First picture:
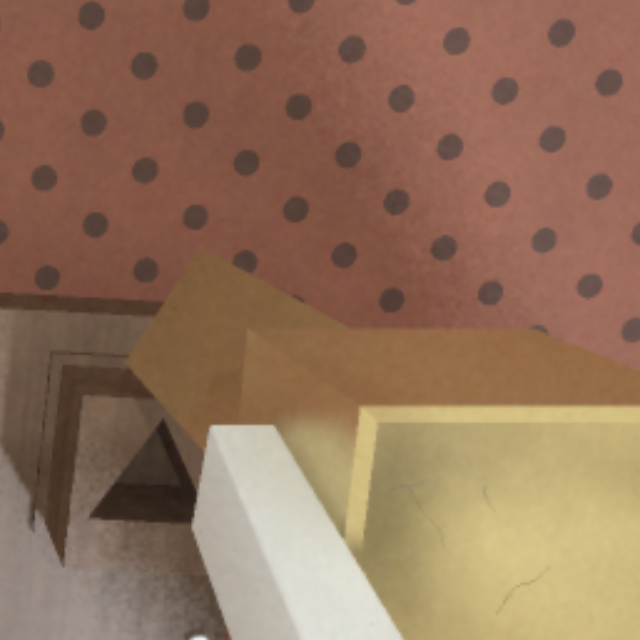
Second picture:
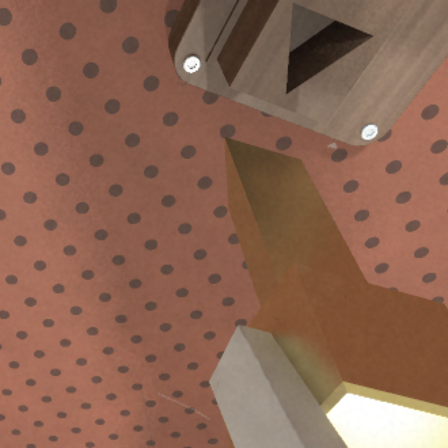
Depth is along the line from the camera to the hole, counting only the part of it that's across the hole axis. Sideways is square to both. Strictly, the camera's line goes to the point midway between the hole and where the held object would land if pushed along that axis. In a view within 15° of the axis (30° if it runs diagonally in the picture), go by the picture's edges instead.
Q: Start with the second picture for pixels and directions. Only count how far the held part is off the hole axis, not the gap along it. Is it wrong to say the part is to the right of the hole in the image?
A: Yes
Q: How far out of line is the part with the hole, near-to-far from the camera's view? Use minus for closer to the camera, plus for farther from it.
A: +15.3 mm
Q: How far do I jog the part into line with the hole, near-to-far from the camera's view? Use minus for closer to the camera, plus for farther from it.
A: -15.3 mm
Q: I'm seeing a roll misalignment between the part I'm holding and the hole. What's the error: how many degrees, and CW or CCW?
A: 3° CCW
